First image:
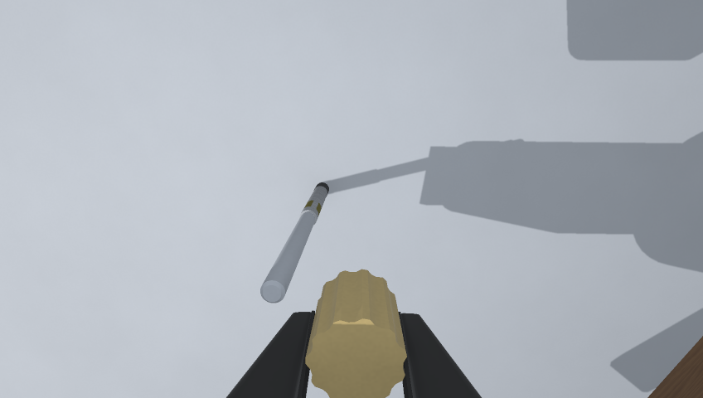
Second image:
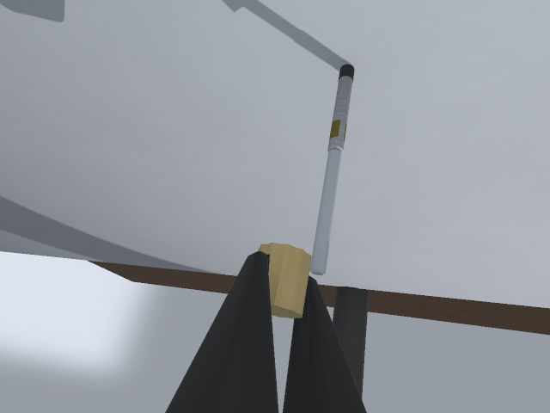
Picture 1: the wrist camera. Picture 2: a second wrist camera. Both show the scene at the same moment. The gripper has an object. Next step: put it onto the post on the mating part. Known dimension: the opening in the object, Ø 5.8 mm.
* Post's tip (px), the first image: [271, 293]
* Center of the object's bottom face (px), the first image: [357, 304]
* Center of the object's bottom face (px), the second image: [284, 253]
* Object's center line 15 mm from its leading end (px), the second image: [275, 302]

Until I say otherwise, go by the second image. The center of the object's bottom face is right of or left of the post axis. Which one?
Left
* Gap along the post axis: 0 mm

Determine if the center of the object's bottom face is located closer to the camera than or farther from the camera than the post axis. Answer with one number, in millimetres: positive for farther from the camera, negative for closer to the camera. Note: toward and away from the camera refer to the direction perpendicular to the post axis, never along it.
-14
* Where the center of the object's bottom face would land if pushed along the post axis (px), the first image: [357, 304]
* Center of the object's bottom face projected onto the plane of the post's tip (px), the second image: [285, 253]
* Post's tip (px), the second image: [317, 273]
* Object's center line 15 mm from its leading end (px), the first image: [356, 352]
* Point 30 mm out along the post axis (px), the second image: [303, 368]

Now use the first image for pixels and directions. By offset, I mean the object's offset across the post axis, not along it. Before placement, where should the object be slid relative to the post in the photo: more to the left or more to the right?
It should be slid more to the left.
